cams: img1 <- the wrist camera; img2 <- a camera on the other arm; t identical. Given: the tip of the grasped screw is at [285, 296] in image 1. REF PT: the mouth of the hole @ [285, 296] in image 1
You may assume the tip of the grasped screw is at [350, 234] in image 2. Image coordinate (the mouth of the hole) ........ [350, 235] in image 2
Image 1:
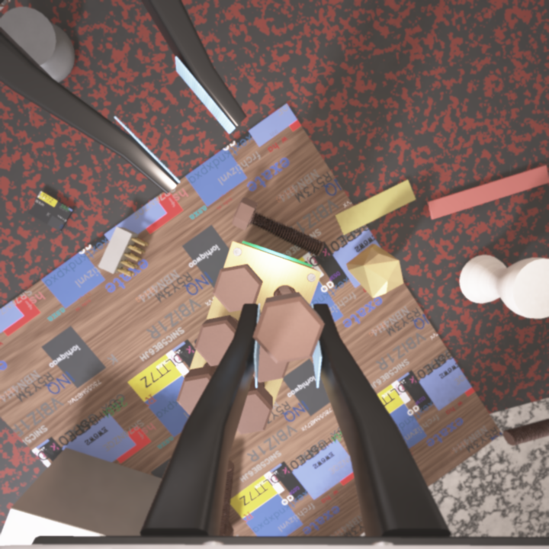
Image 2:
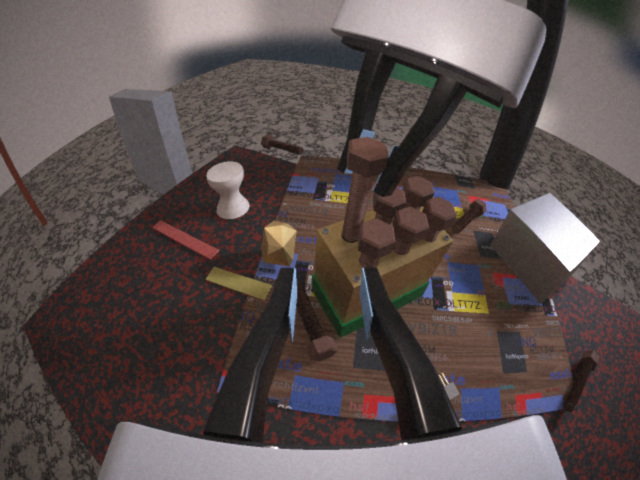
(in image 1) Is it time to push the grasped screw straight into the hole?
Yes. It's lined up and straight, so slide it straight in.
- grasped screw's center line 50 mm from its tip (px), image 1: [286, 311]
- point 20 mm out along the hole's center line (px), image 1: [285, 301]
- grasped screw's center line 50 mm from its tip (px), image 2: [360, 190]
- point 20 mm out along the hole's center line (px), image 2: [353, 219]
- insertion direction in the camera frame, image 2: [-0.05, 0.63, 0.78]
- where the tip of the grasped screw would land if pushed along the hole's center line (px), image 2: [350, 235]
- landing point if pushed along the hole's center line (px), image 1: [285, 296]
